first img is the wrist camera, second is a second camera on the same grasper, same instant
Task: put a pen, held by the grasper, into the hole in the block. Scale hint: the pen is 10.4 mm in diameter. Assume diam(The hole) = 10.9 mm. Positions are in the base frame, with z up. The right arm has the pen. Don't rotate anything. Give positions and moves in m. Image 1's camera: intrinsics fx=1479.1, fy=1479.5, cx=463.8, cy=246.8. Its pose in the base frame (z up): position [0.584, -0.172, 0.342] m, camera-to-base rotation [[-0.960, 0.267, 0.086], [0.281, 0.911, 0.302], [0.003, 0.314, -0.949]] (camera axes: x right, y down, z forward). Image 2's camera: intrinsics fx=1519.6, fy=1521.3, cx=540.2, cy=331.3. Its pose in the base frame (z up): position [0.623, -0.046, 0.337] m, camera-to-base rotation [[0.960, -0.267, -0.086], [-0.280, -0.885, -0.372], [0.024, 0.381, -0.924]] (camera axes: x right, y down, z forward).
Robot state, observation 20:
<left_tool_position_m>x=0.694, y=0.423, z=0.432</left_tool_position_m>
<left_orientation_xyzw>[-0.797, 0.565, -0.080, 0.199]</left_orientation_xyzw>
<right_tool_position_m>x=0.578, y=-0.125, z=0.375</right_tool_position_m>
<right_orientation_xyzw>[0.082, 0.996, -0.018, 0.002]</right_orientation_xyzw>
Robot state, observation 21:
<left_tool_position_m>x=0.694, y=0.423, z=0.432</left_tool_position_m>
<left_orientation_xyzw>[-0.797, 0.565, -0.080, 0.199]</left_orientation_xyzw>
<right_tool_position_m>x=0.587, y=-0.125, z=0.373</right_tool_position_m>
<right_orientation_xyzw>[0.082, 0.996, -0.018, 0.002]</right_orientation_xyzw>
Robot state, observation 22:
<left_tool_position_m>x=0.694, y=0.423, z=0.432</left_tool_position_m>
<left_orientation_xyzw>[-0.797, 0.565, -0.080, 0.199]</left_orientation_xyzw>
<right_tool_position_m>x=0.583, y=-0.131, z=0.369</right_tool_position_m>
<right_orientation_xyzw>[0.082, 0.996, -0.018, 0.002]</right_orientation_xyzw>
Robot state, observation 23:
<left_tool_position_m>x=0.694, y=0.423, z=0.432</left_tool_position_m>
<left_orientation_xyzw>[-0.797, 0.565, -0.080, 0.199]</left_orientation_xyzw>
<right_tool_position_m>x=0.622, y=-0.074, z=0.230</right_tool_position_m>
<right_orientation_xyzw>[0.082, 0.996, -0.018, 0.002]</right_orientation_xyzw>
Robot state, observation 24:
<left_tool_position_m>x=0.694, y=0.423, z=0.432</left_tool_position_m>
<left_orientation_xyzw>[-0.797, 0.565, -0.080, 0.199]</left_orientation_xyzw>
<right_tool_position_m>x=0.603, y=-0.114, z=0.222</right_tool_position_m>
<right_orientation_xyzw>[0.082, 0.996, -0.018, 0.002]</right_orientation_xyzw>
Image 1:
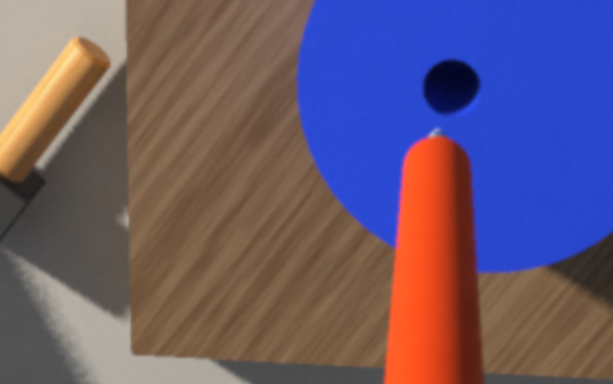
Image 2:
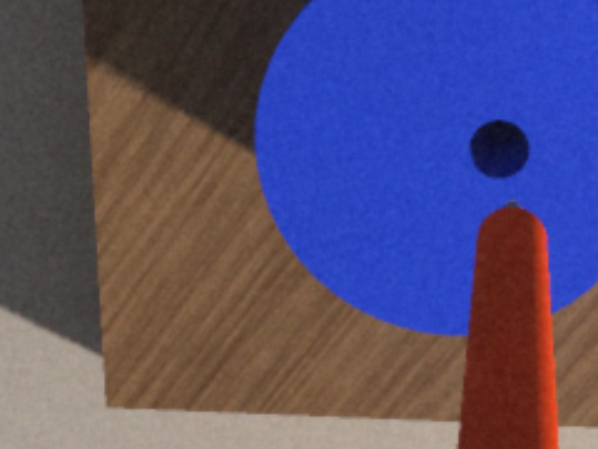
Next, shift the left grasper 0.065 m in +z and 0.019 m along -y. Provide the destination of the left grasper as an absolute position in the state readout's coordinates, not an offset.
x=0.694, y=0.404, z=0.497

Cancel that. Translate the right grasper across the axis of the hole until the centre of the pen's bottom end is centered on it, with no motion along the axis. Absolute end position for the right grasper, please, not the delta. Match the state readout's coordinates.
x=0.601, y=-0.114, z=0.222
